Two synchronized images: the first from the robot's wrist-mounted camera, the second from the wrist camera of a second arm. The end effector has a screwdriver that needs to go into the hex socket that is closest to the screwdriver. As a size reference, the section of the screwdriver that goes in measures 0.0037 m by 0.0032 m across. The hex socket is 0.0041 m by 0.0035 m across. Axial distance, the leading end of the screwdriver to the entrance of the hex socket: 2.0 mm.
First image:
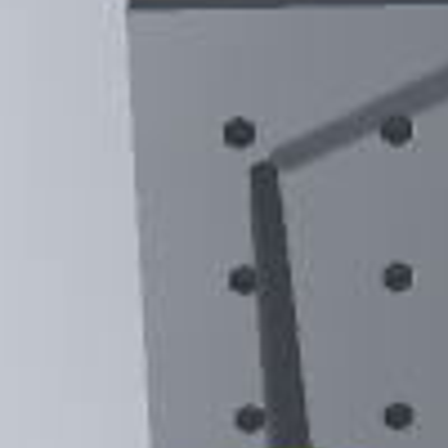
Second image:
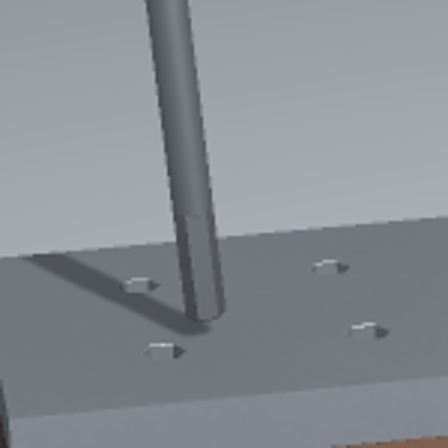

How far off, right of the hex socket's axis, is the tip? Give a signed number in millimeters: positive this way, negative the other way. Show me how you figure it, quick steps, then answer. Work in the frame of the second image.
Tip at (206, 316), hex socket at (164, 351)
Gap along the axis ≈ 2.0 mm
Pushed straight in, it lands at (207, 336)
Its miss has a component of 43.9 px right
Scale that way ≈ 11.15 px/mm
Offset = 43.9 / 11.15 = 3.9 mm
=> 3.9
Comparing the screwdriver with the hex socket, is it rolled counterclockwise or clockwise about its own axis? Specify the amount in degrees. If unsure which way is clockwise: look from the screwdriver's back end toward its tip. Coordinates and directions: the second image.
Can't tell exactly from this view: probably between 27° clockwise and 6° counterclockwise. A closer look or another angle would help.
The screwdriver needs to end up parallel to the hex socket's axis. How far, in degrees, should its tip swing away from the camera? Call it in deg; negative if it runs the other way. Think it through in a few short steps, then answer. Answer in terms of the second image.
If it were straight, the screwdriver would be seen about 70° from end-on
It's seen about 72° from end-on
Its back end leans 72 - 70 = 2° away from the camera, so its tip points toward the camera
=> 2
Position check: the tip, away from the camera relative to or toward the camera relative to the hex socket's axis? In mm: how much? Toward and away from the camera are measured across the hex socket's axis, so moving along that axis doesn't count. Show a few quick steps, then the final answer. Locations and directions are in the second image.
The second image: tip at (206, 316), hex socket at (164, 351)
The first image: tip at (263, 174), hex socket at (239, 133)
Let g be the gap along the axis, d the offset away from the second image's camera, and s the offset to the right in the second image
s ≈ 3.9 mm
In the second image it looks 2.9 mm out along the axis: 0.93 g + 0.36 d = 2.9
In the first image it looks 3.0 mm across the axis (right is positive): 1.0 d - 0.02 s = 3.0
Solving: g = 1.9 mm, d = 3.1 mm
=> Away, 3.1 mm
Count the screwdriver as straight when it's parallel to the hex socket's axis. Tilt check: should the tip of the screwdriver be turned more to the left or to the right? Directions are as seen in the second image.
left
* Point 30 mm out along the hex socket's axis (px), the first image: (232, 237)
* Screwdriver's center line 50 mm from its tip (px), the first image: (278, 338)
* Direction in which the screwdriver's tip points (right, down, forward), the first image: [-0.05, -0.33, 0.94]
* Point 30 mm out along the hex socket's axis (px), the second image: (145, 22)
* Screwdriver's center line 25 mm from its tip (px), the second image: (172, 44)
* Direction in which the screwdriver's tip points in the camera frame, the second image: [0.13, 0.94, 0.33]
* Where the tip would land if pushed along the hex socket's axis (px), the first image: (263, 167)
